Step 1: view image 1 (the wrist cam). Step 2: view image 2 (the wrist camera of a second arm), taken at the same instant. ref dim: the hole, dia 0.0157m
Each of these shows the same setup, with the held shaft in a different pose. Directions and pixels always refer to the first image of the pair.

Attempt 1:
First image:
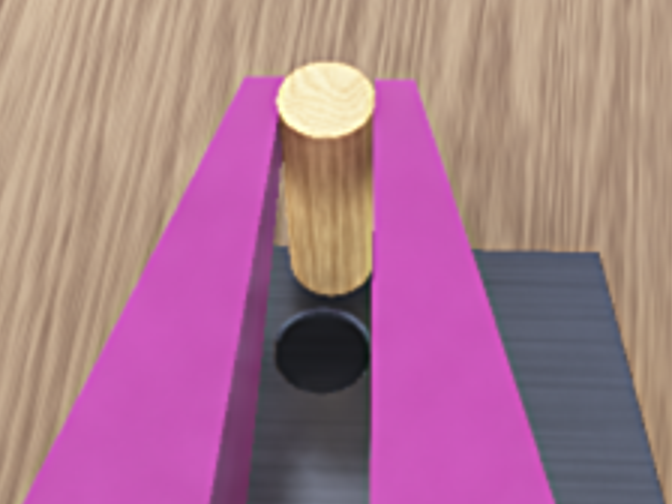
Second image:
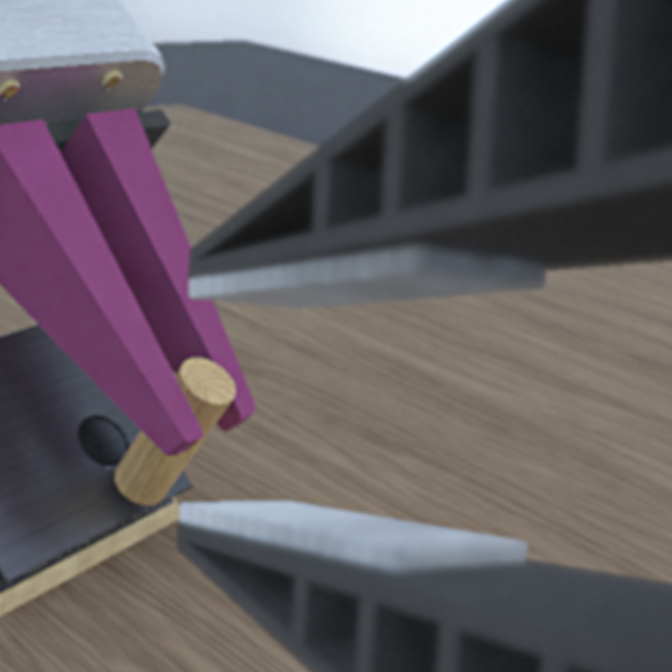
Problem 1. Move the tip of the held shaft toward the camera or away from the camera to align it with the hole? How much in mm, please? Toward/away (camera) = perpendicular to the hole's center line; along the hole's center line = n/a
toward, 15.6 mm
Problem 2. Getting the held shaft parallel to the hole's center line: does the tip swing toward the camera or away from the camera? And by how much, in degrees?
toward, 11.1°
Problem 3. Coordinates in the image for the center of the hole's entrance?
(322, 349)
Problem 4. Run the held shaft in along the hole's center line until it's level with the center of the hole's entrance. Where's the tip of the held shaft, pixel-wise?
(332, 274)

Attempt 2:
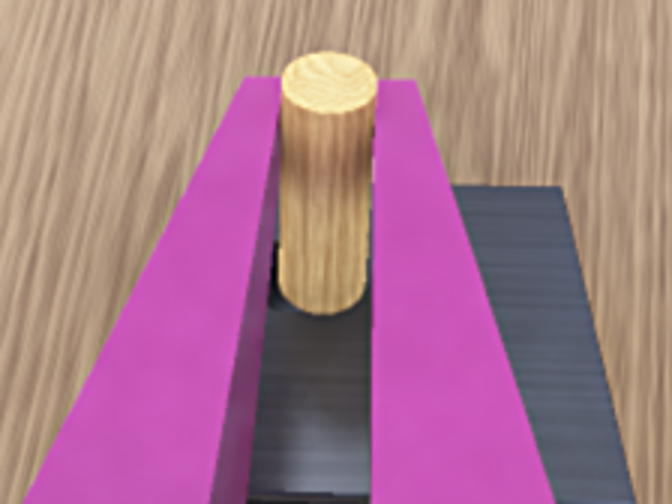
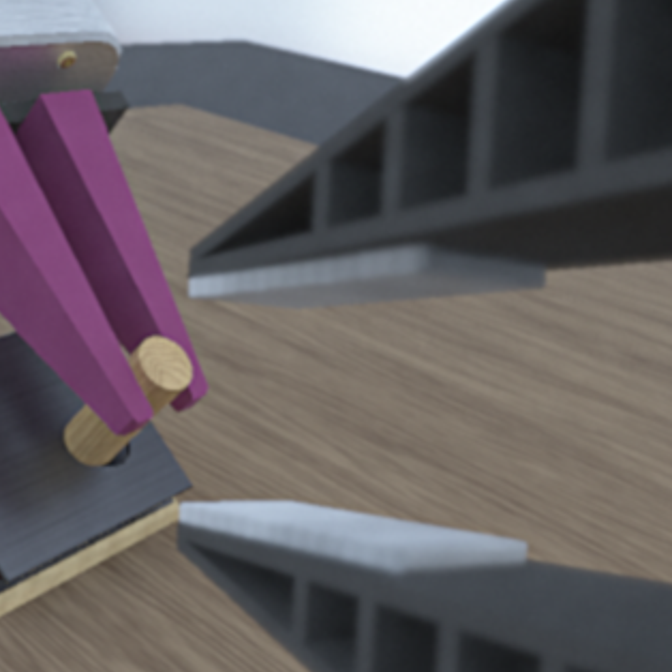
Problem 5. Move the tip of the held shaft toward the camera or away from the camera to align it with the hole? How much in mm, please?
away, 1.7 mm
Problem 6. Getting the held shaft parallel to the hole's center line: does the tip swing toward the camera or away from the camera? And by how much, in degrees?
toward, 0.1°
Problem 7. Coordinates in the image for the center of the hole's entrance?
(294, 272)
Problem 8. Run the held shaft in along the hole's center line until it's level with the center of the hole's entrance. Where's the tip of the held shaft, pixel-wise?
(322, 280)

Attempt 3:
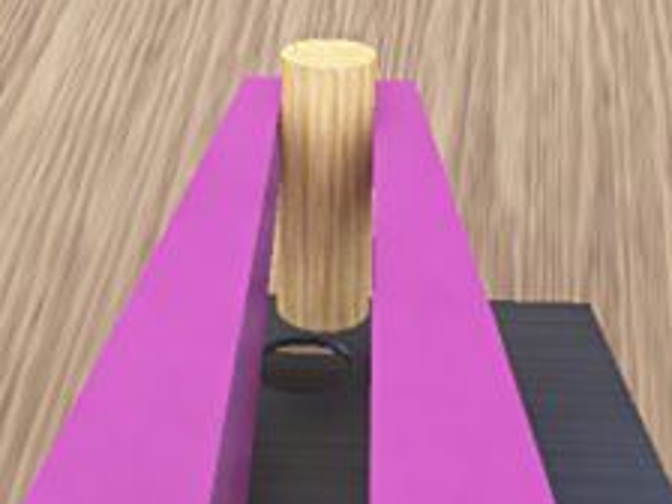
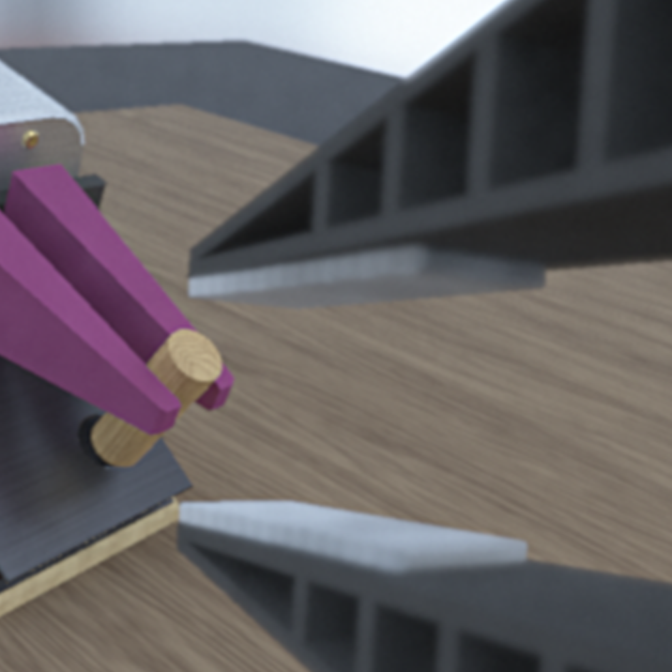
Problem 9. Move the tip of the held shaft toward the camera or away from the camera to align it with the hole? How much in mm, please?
toward, 3.6 mm
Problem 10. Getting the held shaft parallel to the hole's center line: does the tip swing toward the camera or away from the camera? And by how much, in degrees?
toward, 3.0°
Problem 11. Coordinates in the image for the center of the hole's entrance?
(302, 363)
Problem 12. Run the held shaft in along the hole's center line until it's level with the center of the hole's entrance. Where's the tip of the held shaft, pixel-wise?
(323, 350)
